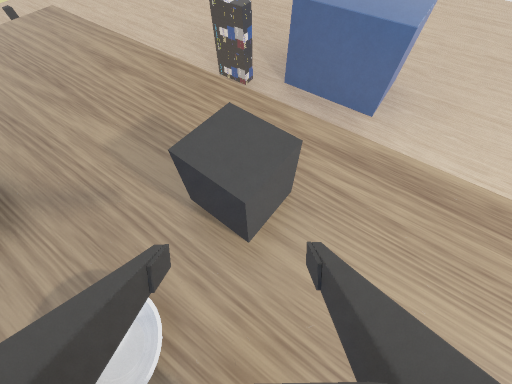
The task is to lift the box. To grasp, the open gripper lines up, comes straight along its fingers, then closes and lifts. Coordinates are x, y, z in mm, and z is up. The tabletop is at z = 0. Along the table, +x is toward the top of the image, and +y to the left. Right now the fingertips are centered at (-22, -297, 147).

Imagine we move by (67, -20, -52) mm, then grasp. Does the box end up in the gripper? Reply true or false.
false

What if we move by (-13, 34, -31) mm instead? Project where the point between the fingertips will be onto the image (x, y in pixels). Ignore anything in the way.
(187, 289)

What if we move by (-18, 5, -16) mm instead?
(229, 292)

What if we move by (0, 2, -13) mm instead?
(236, 260)

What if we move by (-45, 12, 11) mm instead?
(202, 353)
